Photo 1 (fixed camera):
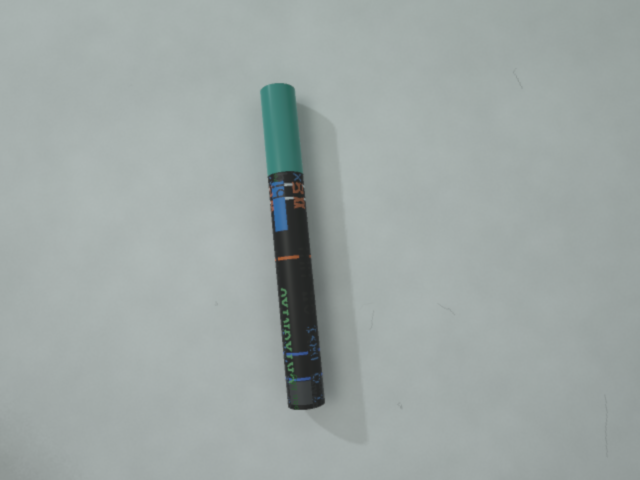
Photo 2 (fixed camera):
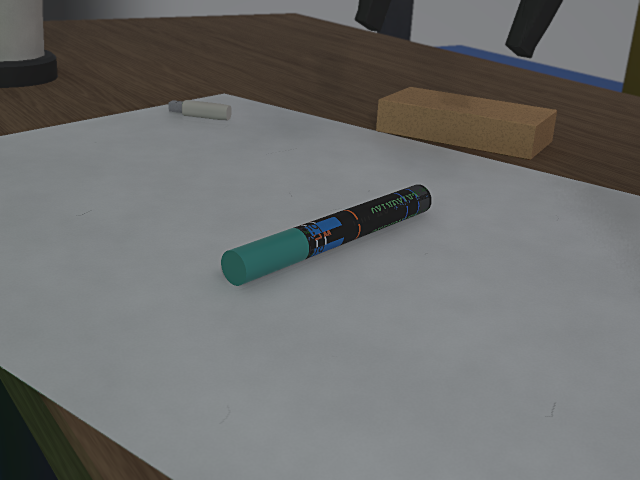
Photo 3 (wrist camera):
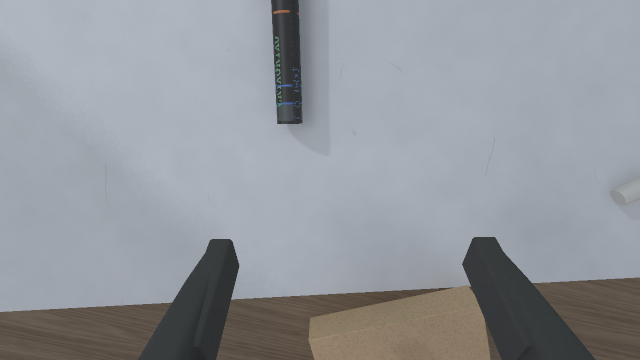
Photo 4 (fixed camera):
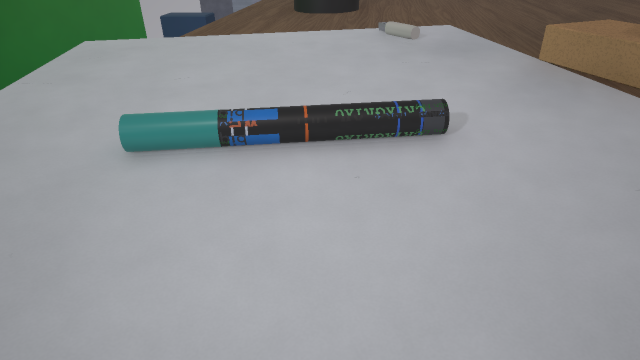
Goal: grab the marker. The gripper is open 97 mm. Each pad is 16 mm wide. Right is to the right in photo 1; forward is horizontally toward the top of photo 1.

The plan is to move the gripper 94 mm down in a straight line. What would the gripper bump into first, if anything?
The table
